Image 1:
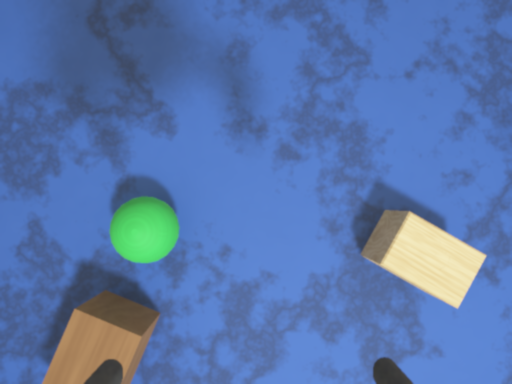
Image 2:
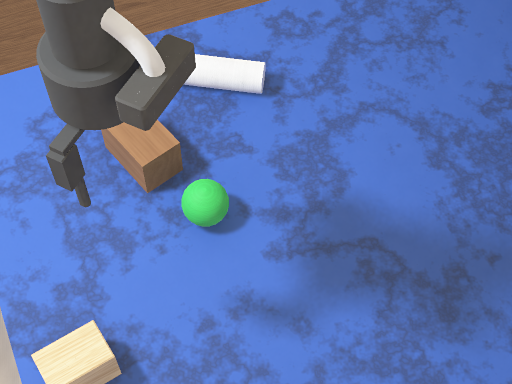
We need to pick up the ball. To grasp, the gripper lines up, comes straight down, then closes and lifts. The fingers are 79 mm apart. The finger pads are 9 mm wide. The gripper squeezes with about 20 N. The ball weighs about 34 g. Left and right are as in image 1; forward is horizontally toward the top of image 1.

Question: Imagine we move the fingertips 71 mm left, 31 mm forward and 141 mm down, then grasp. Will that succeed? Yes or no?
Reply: Yes
